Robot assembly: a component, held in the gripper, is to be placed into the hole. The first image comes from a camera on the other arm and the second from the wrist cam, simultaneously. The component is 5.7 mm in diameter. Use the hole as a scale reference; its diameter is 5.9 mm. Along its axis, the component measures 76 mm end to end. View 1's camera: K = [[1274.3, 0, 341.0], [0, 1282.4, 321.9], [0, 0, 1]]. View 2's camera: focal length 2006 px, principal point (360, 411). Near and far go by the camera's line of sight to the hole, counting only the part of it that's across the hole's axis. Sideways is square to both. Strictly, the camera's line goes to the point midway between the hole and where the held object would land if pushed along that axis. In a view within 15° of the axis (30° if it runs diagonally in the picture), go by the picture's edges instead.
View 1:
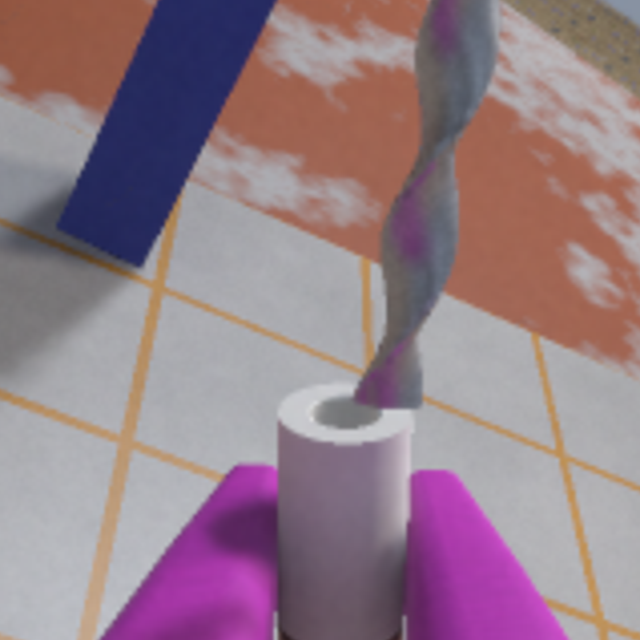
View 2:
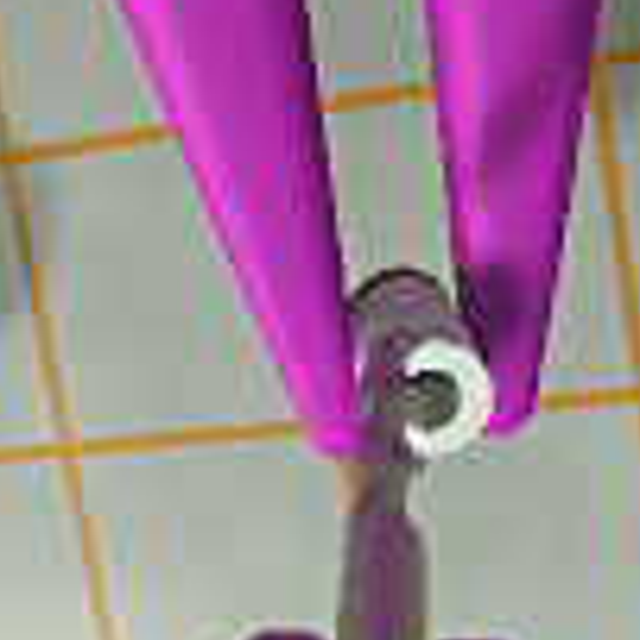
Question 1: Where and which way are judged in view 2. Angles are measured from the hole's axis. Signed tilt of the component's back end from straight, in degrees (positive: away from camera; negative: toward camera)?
-3°

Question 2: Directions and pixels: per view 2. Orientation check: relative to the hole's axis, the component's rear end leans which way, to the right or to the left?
left

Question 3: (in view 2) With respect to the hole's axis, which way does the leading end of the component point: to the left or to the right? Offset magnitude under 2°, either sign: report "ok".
right

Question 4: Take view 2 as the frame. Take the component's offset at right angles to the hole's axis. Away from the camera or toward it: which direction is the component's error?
Toward the camera.

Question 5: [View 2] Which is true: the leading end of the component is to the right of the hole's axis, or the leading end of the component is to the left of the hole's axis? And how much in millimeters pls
left, 1.4 mm

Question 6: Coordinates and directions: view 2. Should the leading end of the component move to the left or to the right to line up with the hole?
right
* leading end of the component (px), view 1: (387, 401)
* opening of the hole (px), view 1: (345, 411)
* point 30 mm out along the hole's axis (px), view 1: (353, 47)
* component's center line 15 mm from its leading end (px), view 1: (423, 216)
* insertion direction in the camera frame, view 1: [-0.02, 0.93, 0.38]
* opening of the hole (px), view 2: (431, 399)
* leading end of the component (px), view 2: (393, 345)
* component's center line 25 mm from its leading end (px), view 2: (388, 453)
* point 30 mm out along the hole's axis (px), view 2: (488, 538)
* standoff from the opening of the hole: 4.7 mm
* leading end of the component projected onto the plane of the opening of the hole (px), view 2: (386, 328)
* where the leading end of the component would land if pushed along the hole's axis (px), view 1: (385, 456)

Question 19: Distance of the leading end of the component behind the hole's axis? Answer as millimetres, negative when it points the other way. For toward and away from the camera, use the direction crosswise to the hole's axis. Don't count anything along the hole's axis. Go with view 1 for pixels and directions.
-7.5

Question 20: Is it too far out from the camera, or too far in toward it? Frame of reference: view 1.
Too far in toward the camera, 7.5 mm.
